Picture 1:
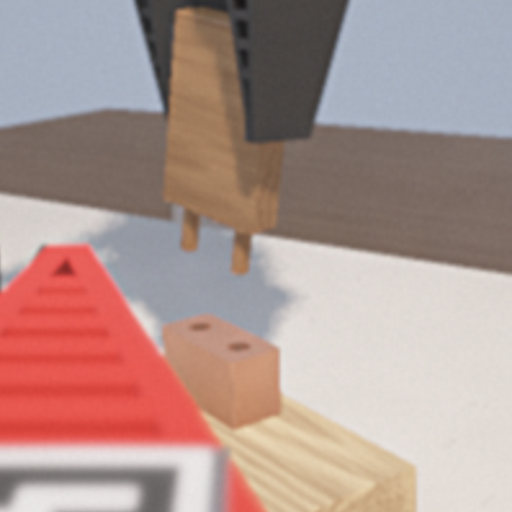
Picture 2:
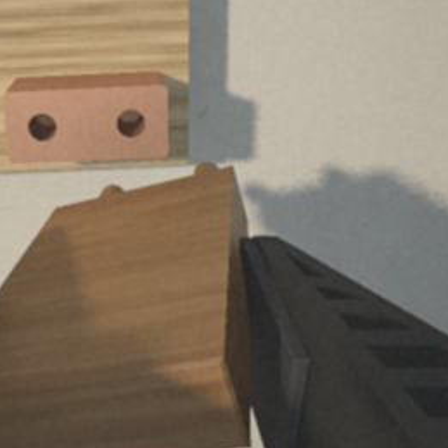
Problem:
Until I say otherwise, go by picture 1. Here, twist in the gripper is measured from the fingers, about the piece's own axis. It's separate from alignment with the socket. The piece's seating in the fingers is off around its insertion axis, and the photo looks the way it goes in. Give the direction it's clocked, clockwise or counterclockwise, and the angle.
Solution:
counterclockwise, 18.3°
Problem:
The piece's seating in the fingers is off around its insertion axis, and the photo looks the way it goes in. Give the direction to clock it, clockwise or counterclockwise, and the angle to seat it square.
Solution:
clockwise, 18.3°
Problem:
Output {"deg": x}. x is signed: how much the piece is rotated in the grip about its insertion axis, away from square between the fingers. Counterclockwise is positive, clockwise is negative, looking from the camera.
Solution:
{"deg": 18.3}
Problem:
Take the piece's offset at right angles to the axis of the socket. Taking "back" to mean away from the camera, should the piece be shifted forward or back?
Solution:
forward
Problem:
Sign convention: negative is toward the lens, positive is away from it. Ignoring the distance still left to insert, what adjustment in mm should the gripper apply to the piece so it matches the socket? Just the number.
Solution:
-16.1
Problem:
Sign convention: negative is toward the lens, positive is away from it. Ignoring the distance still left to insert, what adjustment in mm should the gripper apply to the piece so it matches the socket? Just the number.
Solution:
-16.1
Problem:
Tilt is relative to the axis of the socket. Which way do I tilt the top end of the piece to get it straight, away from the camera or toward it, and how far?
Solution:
Away from the camera, 8.8 degrees
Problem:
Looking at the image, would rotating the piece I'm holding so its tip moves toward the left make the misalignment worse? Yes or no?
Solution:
Yes
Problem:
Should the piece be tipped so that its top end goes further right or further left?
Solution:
left
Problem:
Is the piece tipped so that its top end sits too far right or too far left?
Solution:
right
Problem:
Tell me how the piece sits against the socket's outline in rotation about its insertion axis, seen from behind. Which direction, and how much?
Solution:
Counterclockwise, 15.5 degrees
